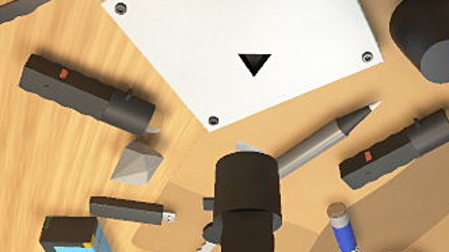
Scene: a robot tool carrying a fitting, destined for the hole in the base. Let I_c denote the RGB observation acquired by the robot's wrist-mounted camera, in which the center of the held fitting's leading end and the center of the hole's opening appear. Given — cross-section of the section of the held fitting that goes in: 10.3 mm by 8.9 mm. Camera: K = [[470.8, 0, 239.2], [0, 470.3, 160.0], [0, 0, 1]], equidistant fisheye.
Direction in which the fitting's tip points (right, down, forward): [0.00, -0.73, 0.68]
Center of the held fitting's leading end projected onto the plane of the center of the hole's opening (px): [246, 49]
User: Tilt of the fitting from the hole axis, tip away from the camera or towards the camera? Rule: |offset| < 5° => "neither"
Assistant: neither
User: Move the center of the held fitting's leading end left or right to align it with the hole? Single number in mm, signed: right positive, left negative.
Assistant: 2.6
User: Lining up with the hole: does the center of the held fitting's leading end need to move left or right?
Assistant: Right
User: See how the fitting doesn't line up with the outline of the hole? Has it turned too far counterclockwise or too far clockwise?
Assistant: clockwise
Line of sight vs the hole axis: 35.2°
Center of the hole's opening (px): [254, 61]
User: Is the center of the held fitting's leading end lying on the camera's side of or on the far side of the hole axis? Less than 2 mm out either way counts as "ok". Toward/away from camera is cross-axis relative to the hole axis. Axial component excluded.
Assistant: Camera's side
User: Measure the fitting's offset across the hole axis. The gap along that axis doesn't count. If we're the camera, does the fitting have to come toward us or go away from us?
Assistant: away from us
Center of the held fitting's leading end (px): [246, 149]
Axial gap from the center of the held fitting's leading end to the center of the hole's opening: 50.2 mm
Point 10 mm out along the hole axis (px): [254, 78]
